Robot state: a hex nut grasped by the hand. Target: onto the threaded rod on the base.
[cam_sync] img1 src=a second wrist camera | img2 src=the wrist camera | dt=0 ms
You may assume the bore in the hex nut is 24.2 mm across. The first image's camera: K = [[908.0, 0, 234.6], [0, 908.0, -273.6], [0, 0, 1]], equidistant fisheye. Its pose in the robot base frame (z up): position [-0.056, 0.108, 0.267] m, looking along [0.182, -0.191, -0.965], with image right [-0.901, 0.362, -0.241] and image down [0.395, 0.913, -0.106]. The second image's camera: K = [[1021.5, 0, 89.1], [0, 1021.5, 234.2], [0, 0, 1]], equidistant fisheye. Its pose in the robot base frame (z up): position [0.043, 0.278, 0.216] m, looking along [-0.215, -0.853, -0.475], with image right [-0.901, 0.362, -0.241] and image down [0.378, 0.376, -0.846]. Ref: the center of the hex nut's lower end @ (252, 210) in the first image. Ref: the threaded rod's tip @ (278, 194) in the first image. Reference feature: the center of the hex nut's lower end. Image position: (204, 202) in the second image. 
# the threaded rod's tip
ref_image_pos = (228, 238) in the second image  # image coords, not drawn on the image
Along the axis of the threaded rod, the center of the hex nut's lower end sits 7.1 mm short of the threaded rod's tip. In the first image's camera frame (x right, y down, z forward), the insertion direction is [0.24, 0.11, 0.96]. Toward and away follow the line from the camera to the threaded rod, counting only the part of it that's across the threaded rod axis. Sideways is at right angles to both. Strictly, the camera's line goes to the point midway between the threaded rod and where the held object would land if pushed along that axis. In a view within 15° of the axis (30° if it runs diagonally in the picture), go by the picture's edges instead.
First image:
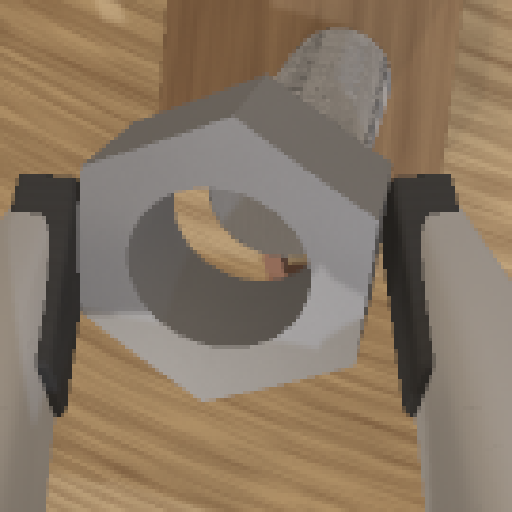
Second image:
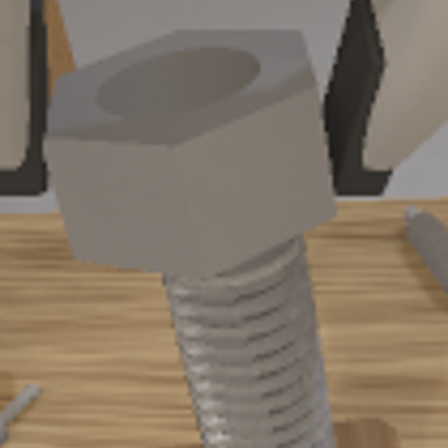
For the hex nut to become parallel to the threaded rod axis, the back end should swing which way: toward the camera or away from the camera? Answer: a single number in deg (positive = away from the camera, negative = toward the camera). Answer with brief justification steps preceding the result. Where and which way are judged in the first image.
Leading end at (252, 210)
20 mm back along its center line: (217, 270)
If it were straight, that would be at (217, 270)
The difference has a component of 0.0 px away from the camera
At about 6.4 px/mm, that's 0.0 / 6.4 = 0.0 mm
Its back end leans asin(0.0 / 20) = 0° that way
Answer: 0
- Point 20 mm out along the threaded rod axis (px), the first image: (249, 249)
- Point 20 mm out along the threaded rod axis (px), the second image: (204, 122)
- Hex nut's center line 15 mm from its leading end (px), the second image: (184, 113)
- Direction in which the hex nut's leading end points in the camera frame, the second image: [0.24, 0.85, 0.48]
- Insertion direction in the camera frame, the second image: [0.24, 0.85, 0.48]
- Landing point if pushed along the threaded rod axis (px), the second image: (213, 241)
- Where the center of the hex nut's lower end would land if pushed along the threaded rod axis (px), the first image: (263, 193)
